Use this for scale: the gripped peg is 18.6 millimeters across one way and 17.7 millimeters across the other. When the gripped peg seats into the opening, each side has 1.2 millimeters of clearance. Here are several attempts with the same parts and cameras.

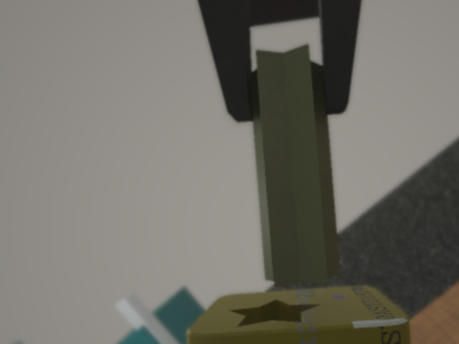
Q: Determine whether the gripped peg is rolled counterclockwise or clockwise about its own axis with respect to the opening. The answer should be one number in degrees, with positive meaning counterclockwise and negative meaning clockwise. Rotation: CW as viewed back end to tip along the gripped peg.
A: -3
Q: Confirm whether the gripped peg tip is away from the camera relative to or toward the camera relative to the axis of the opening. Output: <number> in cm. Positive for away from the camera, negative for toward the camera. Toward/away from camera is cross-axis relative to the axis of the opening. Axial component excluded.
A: -0.1
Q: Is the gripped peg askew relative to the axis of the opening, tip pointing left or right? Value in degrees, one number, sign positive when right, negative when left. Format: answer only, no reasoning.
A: 1

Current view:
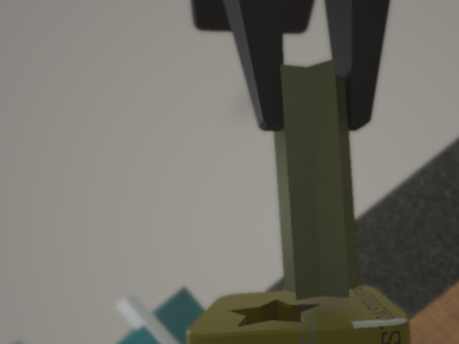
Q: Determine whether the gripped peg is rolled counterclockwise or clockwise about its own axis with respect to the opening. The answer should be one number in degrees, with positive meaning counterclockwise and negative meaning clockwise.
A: -4
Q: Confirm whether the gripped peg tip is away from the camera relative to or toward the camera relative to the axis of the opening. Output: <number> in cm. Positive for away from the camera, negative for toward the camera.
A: 0.1
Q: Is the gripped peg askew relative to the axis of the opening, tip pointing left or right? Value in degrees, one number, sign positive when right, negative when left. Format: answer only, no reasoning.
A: 0

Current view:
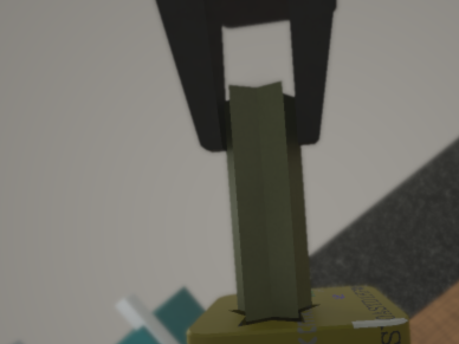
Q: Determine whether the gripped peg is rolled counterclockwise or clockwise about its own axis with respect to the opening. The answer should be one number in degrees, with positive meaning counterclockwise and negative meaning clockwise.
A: 0
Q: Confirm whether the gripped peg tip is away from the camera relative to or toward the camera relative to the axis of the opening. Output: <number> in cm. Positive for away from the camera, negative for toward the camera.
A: 0.1
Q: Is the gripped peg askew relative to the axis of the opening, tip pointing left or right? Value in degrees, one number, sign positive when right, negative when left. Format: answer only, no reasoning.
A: 0

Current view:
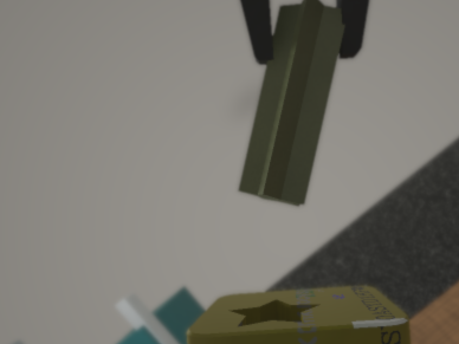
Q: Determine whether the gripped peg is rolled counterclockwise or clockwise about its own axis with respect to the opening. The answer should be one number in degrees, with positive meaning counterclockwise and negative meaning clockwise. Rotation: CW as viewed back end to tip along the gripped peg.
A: 23
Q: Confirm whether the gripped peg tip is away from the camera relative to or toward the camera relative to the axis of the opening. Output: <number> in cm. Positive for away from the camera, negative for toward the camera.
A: 1.2
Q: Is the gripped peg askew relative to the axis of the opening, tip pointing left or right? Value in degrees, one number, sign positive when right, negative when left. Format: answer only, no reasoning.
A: -17

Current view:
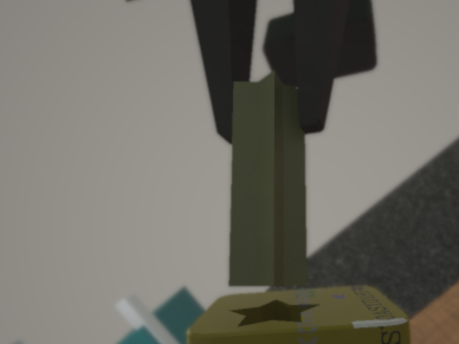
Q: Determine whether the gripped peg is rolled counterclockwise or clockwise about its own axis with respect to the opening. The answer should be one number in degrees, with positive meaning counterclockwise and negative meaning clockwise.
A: -23
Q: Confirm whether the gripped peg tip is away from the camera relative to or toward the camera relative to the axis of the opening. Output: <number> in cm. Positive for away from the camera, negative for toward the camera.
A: 0.1
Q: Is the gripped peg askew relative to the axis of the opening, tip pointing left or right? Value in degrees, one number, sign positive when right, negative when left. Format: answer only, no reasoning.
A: -4
